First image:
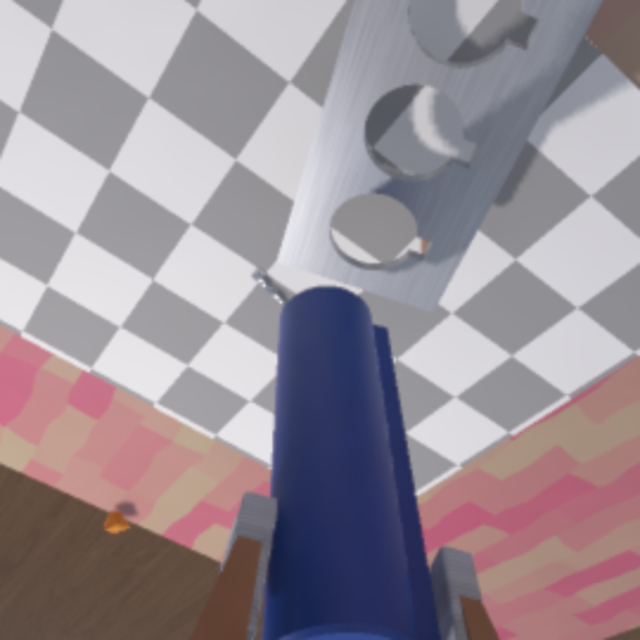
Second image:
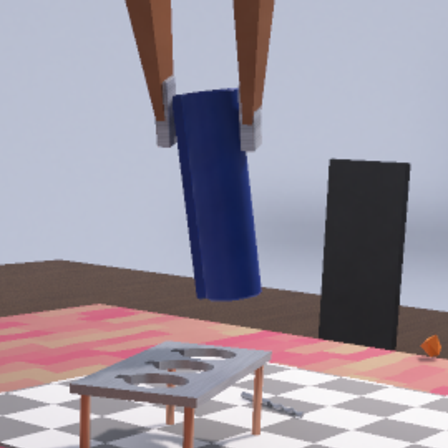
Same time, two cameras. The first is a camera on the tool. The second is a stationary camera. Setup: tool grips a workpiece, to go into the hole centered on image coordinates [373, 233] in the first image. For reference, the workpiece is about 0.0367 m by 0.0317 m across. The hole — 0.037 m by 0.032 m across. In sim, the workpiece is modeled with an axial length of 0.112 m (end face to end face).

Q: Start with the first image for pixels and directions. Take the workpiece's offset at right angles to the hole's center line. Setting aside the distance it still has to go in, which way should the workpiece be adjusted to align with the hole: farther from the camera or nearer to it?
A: Nearer
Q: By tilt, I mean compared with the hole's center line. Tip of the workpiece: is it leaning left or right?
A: Left.
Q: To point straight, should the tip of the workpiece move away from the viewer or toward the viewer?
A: toward
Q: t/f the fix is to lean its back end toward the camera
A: false
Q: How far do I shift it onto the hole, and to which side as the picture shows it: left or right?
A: 10.9 mm to the right
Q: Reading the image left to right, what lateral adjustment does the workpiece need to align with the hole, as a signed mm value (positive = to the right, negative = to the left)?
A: +10.9 mm
